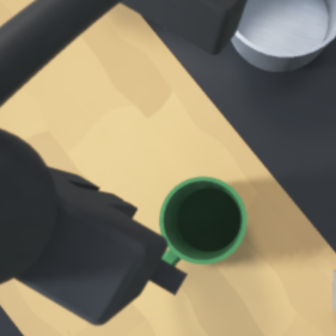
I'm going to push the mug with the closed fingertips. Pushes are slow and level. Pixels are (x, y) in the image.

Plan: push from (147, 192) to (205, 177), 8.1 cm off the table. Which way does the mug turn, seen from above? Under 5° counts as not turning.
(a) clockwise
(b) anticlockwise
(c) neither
a
